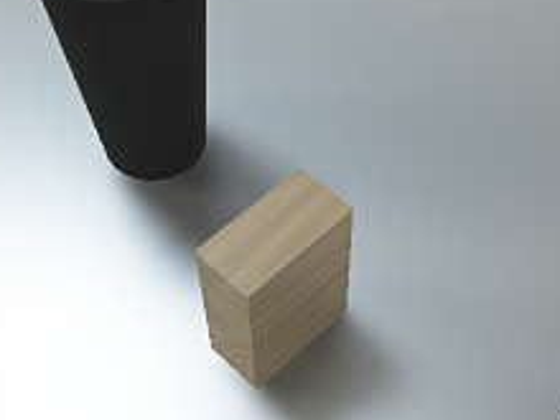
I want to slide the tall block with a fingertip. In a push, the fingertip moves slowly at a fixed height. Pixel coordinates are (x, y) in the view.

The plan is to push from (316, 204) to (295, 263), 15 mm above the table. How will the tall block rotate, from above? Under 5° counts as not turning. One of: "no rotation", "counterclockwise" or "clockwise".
no rotation

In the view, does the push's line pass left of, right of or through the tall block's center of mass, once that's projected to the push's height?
Through it

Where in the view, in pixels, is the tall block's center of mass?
(277, 282)

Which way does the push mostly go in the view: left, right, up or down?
down
